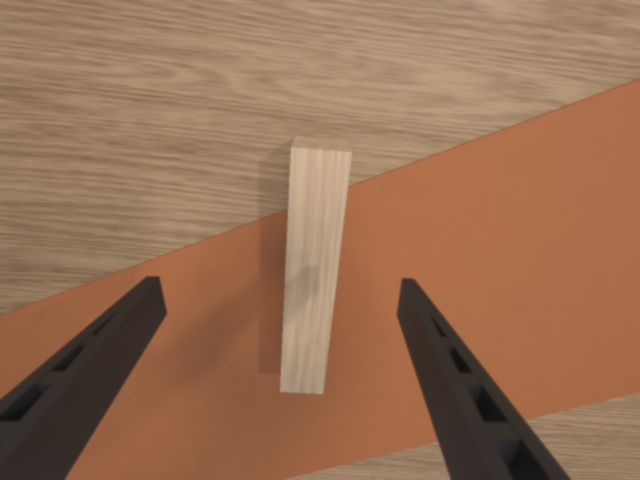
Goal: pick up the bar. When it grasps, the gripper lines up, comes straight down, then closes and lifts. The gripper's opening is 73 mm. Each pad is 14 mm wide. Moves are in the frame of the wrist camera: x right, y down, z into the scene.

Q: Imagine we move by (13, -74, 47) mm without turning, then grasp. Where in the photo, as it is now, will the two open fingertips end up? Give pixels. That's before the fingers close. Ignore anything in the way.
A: (241, 113) and (403, 115)

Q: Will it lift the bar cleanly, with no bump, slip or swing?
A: No.

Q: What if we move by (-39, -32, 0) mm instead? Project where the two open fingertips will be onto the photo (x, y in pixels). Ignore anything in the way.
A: (36, 190) and (273, 193)

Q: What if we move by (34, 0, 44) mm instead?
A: (286, 278) and (452, 280)

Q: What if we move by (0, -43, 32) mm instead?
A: (200, 174) and (380, 177)

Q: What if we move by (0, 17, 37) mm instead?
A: (204, 320) and (378, 321)
